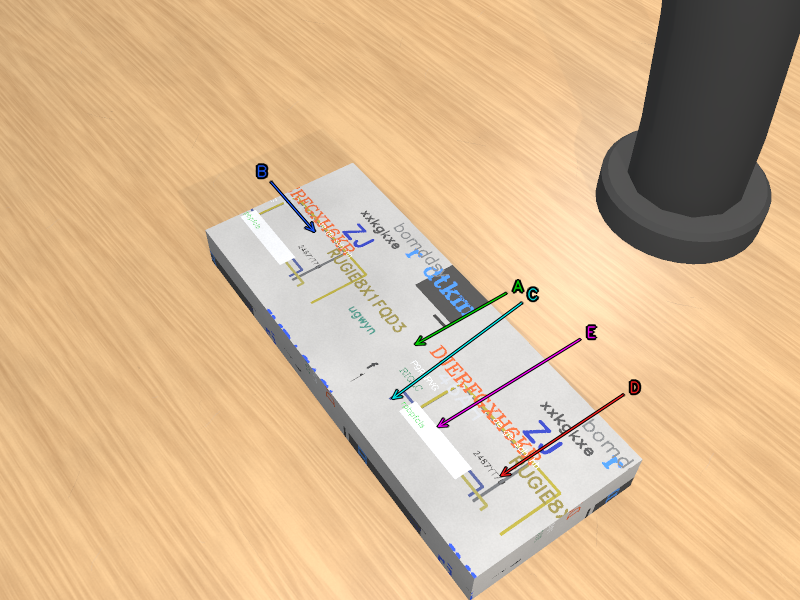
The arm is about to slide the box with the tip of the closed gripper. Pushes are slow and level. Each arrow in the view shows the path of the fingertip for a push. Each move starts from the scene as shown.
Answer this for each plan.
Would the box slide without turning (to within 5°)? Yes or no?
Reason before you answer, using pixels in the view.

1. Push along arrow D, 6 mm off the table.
Center of mass: (402, 348)
Path: (623, 394) to (501, 475)
Looking along the push, its line passes 75 mm left of the center of mass.
Pushing on the left turns it clockwise.
Answer: No

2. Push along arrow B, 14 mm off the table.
Center of mass: (402, 348)
Path: (271, 182) to (314, 231)
Looking along the push, its line passes 4 mm left of the center of mass.
That leaves almost no lever to turn it.
Answer: Yes

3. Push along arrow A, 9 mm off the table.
Center of mass: (402, 348)
Path: (506, 293) to (415, 344)
The line of the push goes through the center of mass.
That leaves almost no lever to turn it.
Answer: Yes
